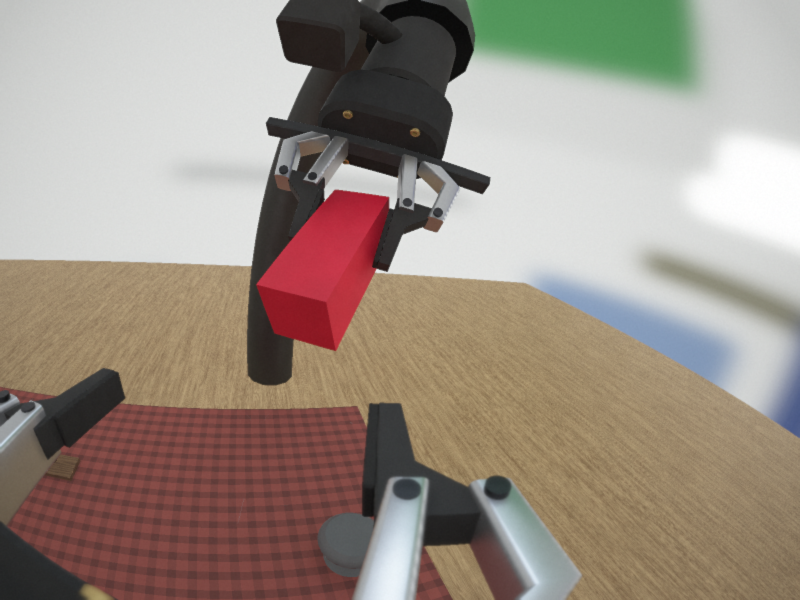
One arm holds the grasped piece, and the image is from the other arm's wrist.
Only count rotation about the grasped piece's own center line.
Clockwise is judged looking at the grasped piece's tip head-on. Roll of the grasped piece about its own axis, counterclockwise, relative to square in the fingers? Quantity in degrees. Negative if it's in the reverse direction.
+14

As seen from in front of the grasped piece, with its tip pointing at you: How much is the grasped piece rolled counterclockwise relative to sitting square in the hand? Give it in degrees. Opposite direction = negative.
+14
